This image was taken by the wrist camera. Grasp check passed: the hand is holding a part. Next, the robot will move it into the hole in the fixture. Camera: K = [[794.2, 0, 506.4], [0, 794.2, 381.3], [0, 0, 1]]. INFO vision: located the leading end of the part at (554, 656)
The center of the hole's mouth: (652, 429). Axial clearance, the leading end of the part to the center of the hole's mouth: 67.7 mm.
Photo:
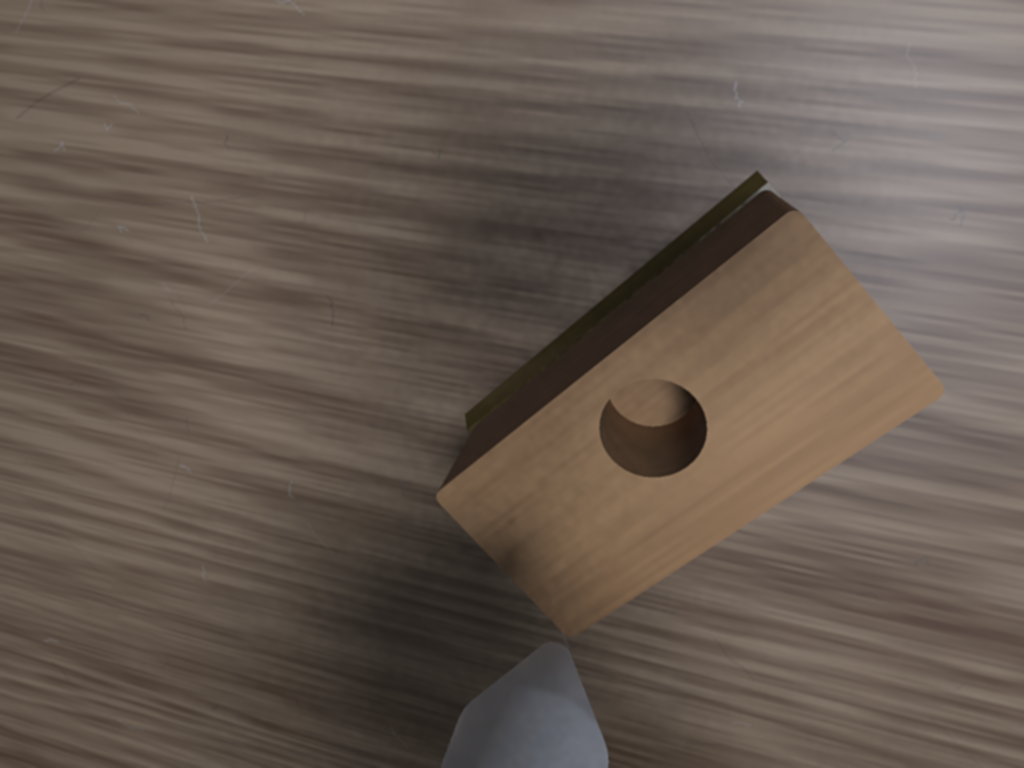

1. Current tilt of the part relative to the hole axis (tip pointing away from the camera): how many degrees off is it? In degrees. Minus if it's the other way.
-2
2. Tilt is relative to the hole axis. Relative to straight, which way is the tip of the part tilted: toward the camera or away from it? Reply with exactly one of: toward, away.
toward
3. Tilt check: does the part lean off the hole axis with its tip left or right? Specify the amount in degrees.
Right, 3 deg
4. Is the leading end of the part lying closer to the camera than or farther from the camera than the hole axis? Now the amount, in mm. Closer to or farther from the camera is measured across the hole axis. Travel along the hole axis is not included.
Farther, 21.7 mm
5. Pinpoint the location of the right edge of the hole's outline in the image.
(706, 435)
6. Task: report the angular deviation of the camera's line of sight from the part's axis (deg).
41 deg
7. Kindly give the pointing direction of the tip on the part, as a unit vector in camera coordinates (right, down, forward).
[0.23, -0.35, 0.91]
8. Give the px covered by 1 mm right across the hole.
3.9
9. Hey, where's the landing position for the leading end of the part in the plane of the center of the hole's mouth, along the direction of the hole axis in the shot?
(583, 496)
